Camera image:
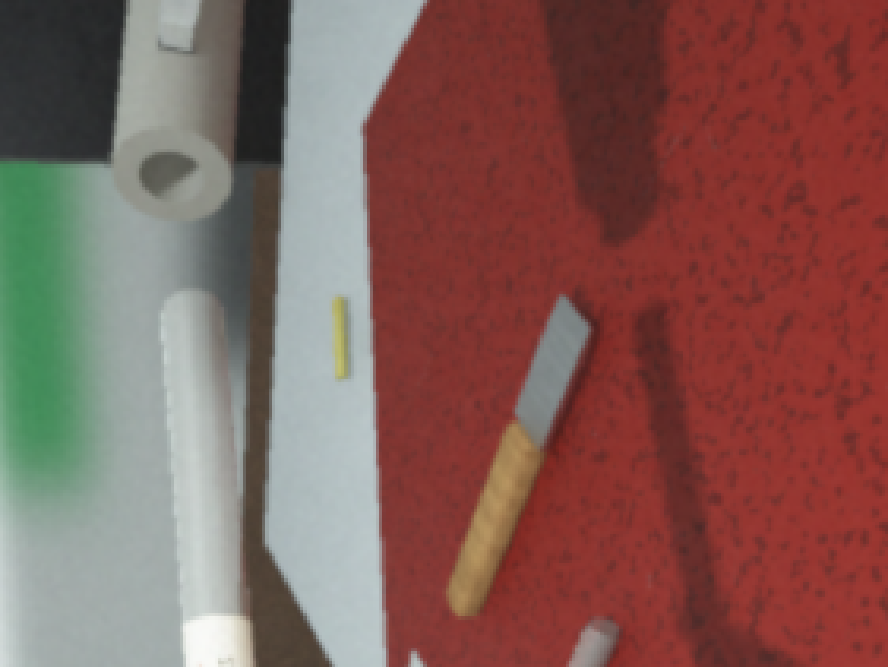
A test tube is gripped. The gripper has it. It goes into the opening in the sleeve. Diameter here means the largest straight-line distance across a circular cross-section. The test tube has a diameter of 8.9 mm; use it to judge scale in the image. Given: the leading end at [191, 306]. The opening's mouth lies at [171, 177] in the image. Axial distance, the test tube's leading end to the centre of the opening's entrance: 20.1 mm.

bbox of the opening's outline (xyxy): [138, 151, 204, 202]
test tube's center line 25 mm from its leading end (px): [204, 466]
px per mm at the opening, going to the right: 6.8
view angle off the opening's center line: 48.0°
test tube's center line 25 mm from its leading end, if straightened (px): [179, 465]
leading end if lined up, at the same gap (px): [161, 297]
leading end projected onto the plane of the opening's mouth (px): [201, 188]
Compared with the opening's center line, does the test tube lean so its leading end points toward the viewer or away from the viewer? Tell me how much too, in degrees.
0.1° toward
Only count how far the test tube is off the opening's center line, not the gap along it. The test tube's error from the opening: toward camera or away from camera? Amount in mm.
Away from camera, 1.2 mm.
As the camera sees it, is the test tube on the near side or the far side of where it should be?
the far side
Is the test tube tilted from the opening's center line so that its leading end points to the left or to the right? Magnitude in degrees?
8.2° left
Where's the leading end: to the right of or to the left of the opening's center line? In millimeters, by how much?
4.5 mm right
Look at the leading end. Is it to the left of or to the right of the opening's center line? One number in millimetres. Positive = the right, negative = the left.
4.5
